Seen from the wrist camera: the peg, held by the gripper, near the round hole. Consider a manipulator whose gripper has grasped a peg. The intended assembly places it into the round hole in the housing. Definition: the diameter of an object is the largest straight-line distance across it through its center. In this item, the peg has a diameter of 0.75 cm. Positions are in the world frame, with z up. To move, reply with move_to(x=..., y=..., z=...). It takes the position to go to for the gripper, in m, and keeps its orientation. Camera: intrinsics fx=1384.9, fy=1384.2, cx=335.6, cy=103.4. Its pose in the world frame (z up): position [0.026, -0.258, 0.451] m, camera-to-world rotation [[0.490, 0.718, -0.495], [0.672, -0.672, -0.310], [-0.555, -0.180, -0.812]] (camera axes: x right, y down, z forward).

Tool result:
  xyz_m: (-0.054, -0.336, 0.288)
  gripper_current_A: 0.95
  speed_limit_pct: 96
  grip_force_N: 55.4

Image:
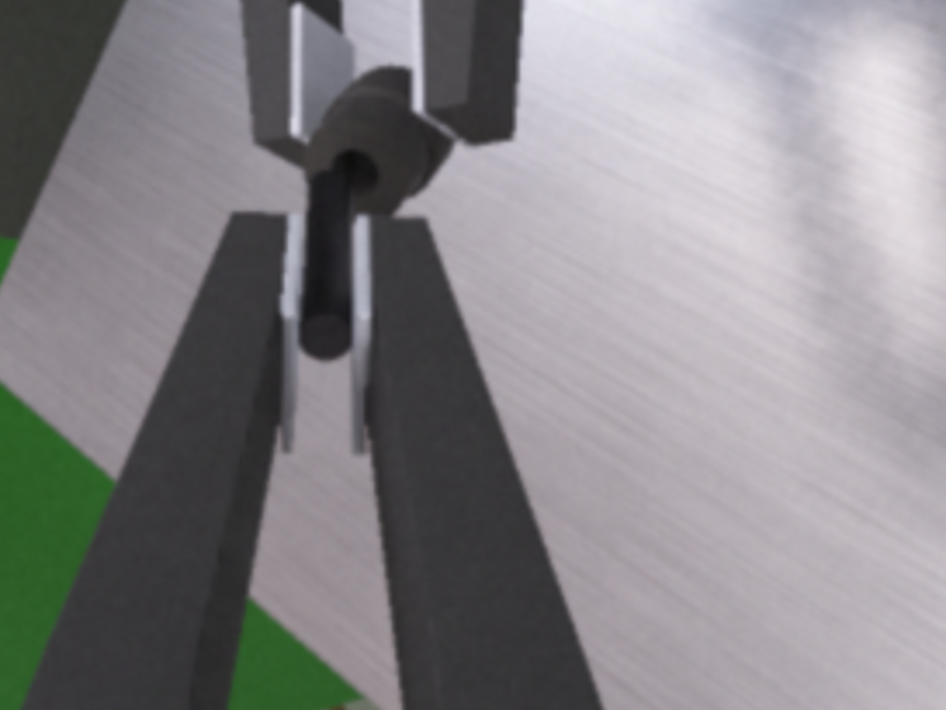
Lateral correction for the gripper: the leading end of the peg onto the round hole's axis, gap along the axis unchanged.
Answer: move_to(x=-0.053, y=-0.336, z=0.287)
